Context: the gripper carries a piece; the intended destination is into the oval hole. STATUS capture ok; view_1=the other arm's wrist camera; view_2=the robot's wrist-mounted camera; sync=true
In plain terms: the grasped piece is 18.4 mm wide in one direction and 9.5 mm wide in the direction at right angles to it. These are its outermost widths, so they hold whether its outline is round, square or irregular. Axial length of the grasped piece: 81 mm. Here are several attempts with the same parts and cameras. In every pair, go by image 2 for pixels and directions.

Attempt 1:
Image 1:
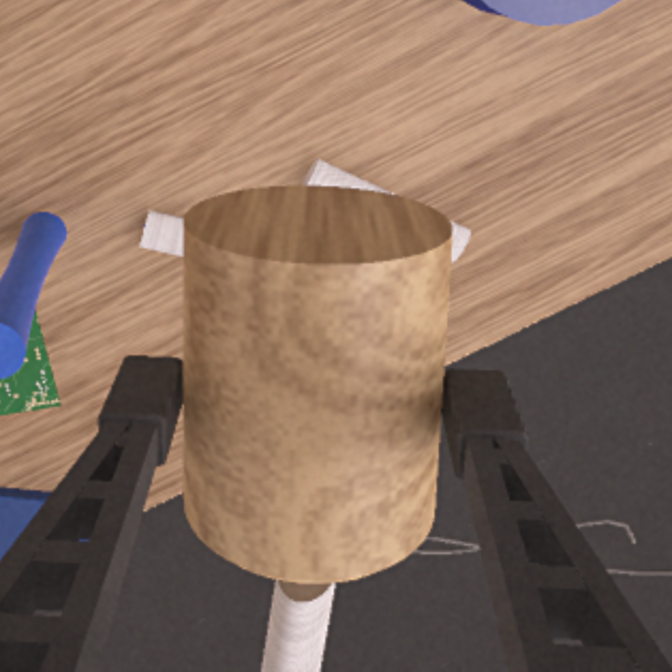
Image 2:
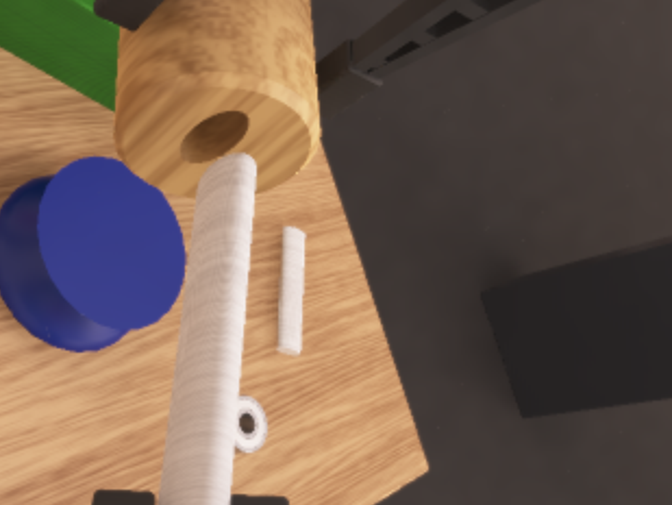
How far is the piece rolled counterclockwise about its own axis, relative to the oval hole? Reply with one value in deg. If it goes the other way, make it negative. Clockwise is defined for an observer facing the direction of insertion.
12

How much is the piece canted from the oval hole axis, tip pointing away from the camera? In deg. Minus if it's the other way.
4

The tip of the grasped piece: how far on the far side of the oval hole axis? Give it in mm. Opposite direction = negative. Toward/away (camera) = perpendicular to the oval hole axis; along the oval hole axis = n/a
1.7
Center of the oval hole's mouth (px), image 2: (213, 138)
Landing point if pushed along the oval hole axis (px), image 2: (225, 143)

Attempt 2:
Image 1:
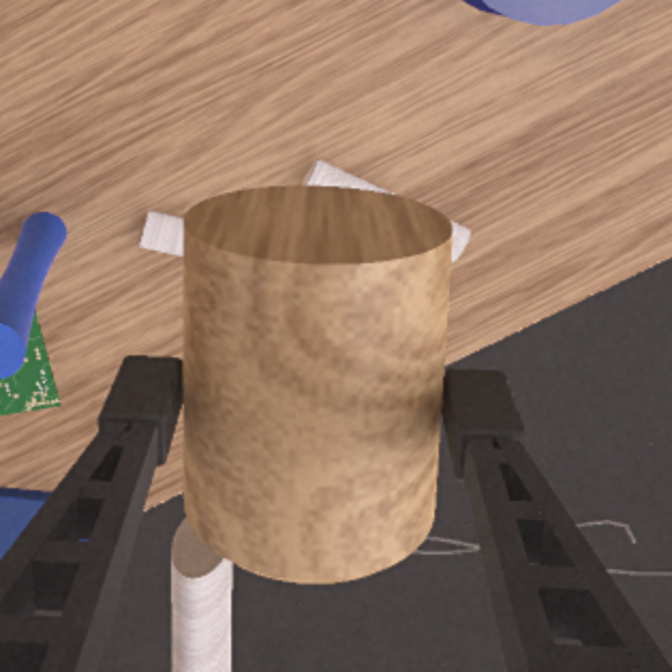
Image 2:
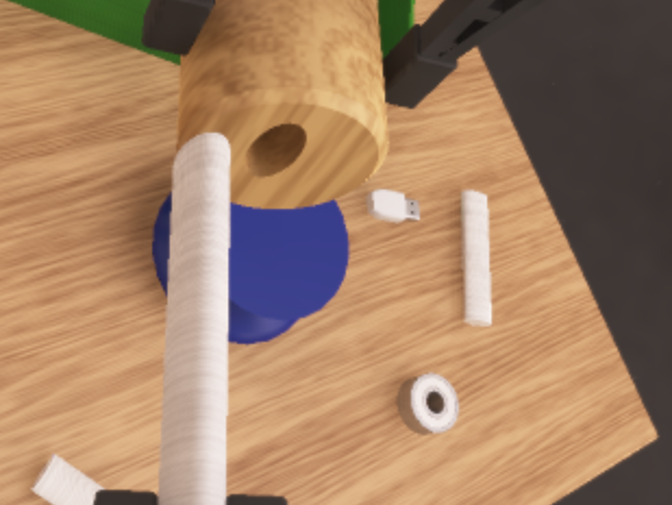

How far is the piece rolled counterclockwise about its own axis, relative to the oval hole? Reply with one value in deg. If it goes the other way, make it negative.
3

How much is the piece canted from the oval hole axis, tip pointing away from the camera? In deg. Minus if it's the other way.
0

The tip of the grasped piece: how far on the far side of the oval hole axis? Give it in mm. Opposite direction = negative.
-5.2
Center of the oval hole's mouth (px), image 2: (274, 151)
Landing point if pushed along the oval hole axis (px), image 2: (201, 136)

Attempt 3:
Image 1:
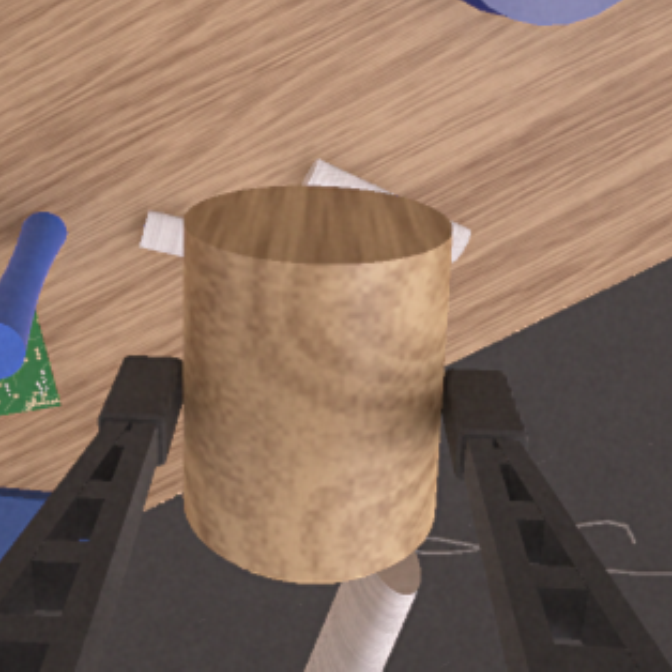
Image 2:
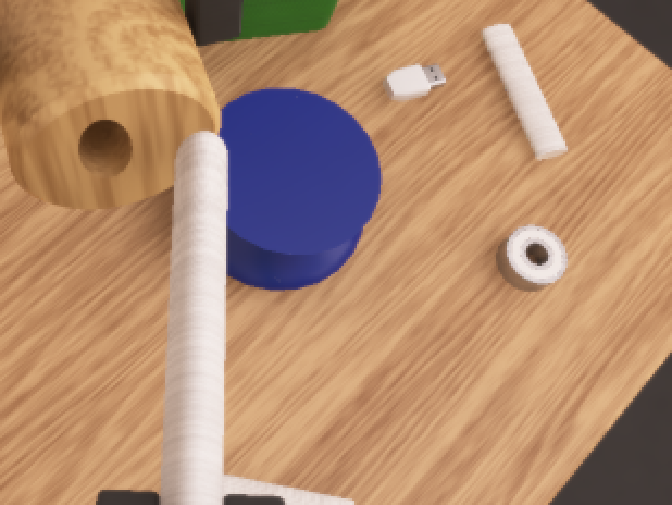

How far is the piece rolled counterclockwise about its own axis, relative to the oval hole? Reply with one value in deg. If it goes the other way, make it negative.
-6

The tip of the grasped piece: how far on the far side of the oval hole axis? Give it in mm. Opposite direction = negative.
2.6
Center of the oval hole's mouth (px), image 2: (105, 150)
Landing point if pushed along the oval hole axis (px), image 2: (190, 130)

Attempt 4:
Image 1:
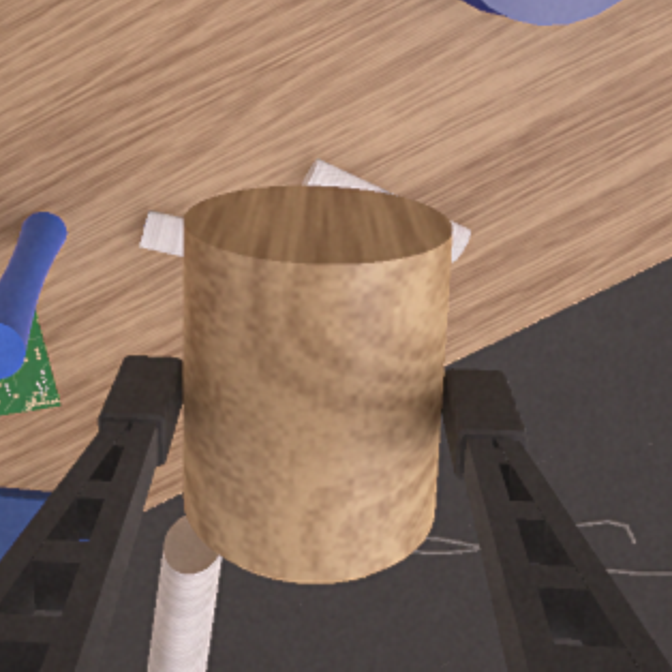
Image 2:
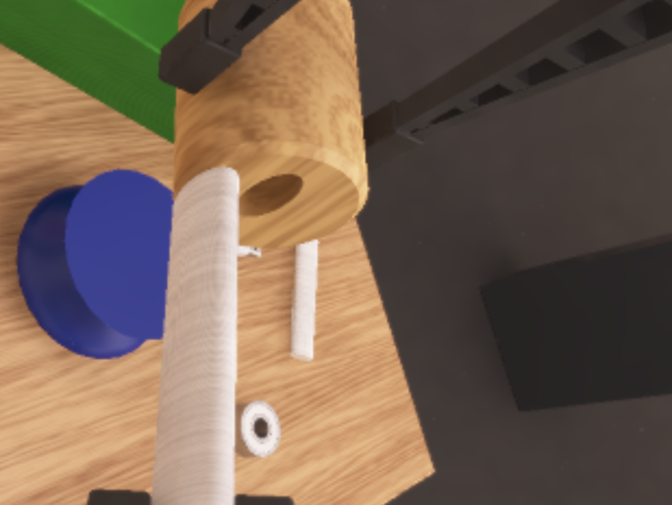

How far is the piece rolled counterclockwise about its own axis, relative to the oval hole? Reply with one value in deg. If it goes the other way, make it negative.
2

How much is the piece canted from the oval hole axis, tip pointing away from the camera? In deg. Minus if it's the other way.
9

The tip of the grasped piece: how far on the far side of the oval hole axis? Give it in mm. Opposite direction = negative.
-9.8
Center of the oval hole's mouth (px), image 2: (267, 196)
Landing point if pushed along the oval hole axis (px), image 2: (205, 170)

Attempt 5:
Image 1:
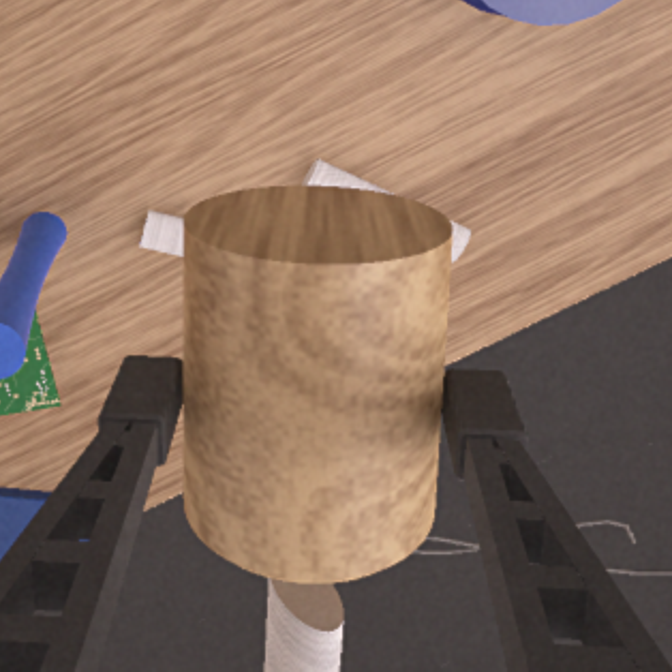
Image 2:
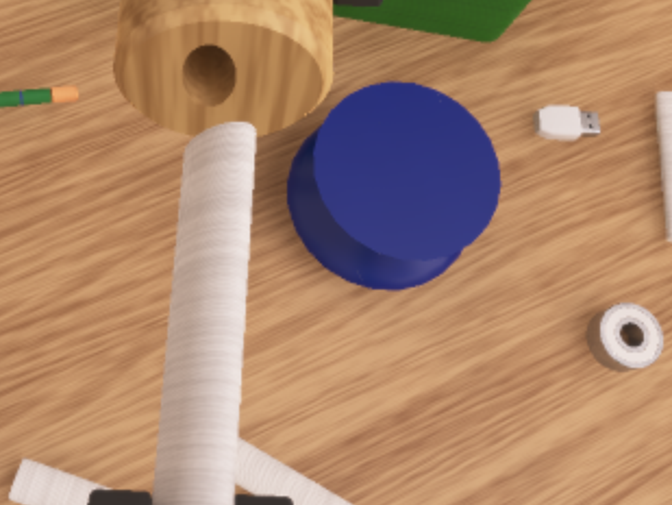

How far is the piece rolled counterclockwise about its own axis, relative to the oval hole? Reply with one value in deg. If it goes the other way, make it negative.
-31

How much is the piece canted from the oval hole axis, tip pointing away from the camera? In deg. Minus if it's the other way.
-3

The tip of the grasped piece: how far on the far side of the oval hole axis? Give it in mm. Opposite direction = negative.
0.1
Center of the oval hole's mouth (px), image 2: (208, 77)
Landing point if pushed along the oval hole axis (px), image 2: (222, 78)

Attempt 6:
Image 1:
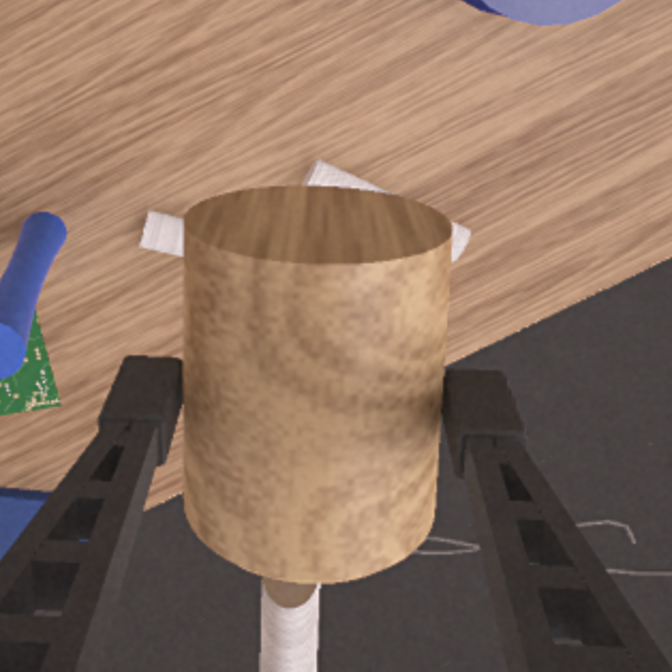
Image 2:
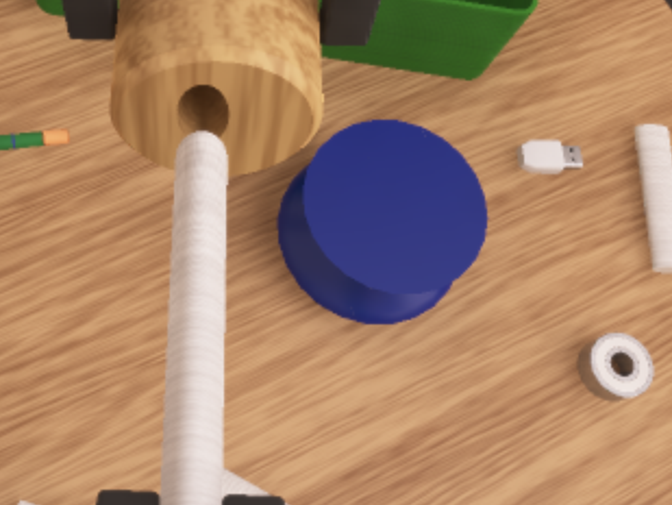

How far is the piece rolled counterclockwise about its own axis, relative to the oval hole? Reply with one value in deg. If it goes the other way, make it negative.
0

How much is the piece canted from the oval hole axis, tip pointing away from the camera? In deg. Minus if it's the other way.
0

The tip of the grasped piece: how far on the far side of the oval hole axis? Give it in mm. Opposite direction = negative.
0.0
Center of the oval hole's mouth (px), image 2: (202, 116)
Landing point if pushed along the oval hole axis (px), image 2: (202, 116)
